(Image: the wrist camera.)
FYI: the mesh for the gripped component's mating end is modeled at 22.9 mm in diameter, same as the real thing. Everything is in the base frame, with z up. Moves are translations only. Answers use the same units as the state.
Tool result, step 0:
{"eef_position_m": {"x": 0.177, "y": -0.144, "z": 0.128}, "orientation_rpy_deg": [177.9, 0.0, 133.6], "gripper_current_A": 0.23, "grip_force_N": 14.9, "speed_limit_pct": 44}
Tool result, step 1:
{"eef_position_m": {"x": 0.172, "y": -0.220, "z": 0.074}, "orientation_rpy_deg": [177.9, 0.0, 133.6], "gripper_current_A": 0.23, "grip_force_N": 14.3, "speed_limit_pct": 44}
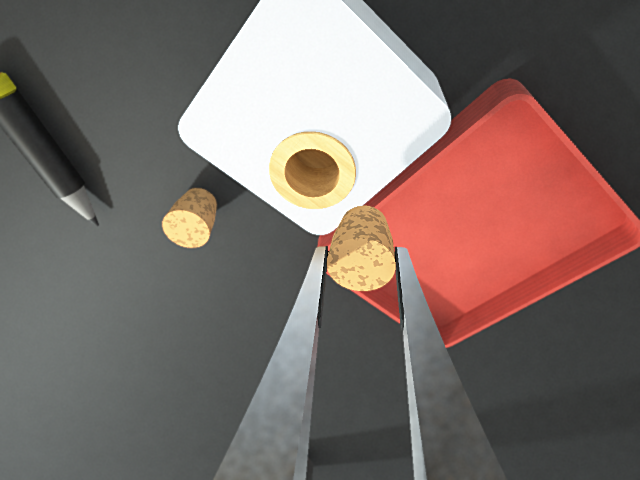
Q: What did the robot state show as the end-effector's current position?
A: {"x": 0.172, "y": -0.220, "z": 0.074}
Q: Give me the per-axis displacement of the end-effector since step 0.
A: {"x": -0.005, "y": -0.076, "z": -0.054}
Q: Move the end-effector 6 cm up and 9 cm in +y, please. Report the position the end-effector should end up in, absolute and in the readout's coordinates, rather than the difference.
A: {"x": 0.172, "y": -0.130, "z": 0.134}
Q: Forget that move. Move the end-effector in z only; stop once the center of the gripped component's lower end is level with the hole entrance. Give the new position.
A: {"x": 0.172, "y": -0.220, "z": 0.055}
